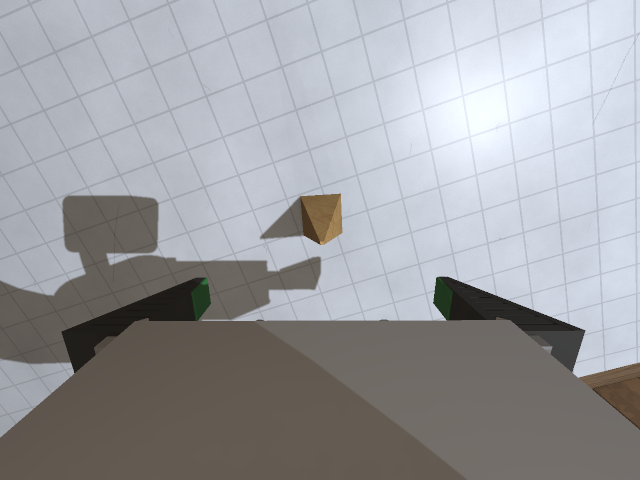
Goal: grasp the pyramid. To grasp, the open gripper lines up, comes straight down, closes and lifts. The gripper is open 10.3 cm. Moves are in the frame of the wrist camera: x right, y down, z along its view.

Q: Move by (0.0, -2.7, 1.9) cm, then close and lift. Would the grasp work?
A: Yes.

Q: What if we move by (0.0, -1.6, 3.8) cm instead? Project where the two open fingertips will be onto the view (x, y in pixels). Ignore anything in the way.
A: (235, 252) and (407, 251)

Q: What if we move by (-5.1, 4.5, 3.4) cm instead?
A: (144, 356) and (321, 356)
